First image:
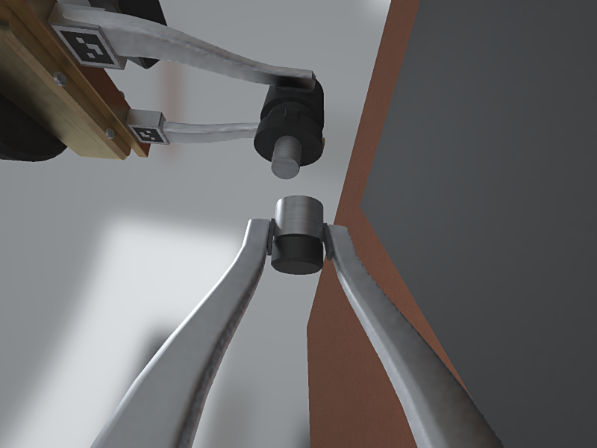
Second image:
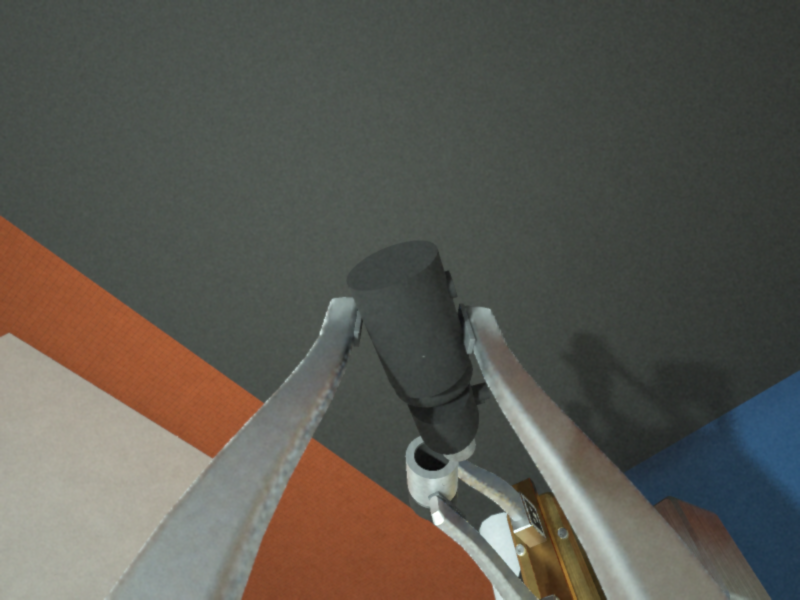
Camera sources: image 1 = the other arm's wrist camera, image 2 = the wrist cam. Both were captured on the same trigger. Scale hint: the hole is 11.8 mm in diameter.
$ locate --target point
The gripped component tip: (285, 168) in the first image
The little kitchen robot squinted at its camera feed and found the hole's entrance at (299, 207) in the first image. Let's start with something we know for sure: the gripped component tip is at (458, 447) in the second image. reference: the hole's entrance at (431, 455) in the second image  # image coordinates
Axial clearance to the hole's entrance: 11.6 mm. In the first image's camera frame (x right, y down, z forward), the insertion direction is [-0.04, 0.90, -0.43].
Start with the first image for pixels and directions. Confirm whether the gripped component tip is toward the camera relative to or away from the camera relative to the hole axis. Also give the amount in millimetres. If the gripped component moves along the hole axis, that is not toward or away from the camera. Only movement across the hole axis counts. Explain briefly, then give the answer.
The first image: tip at (285, 168), hole at (299, 207)
The second image: tip at (458, 447), hole at (431, 455)
Let g be the gap along the axis, d the offset away from the first image's camera, and s the offset to the right in the first image
s ≈ -6.4 mm
In the first image it looks 14.3 mm out along the axis: 0.87 g - 0.49 d - 0.02 s = 14.3
In the second image it looks 8.5 mm across the axis (right is positive): -1.0 d - 0.01 s = 8.5
Solving: g = 11.5 mm, d = -8.4 mm
=> Toward, 8.4 mm

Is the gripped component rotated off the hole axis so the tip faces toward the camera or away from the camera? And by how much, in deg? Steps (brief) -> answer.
Tip at (285, 168)
50 mm back along its center line: (294, 106)
If it were straight, that would be at (292, 79)
The difference has a component of 24.6 px away from the camera
At about 1.83 px/mm, that's 24.6 / 1.83 = 13.4 mm
Its rear end leans asin(13.4 / 50) = 16° that way, so its tip points toward the camera
=> Toward, 16°
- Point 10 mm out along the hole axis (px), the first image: (300, 185)
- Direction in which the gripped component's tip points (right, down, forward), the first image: [-0.06, 0.75, -0.66]
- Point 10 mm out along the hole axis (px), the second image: (431, 434)
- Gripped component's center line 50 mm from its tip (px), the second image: (409, 313)
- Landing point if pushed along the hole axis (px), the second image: (458, 471)
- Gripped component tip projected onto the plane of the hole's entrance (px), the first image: (282, 195)

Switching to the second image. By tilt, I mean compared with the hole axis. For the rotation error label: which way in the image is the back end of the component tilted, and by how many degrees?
Left, 16°

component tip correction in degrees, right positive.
-16
